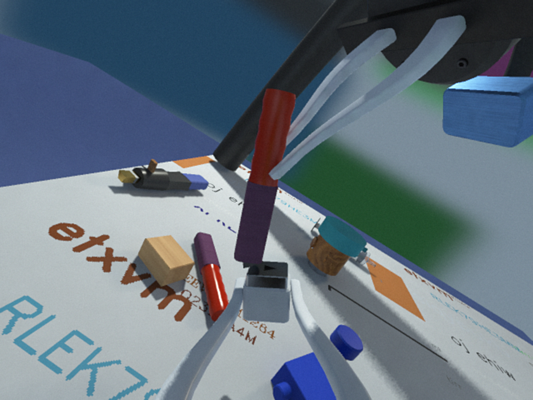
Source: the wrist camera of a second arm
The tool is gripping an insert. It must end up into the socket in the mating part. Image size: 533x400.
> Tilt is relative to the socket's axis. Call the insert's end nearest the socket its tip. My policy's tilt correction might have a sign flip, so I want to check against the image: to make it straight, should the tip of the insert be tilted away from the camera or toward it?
The tip should be tilted toward the camera.
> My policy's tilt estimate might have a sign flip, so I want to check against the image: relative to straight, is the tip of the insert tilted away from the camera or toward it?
The tip is tilted away from the camera.
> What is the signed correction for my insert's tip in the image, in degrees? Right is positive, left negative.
9.5°
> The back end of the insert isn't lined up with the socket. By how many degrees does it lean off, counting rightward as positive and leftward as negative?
+9.5°
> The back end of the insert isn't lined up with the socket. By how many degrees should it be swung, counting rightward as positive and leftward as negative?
-9.5°
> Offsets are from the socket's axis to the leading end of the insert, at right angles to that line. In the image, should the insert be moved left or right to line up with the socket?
Right
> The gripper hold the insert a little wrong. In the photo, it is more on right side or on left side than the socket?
Left side
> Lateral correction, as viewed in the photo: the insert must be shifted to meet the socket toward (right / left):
Right
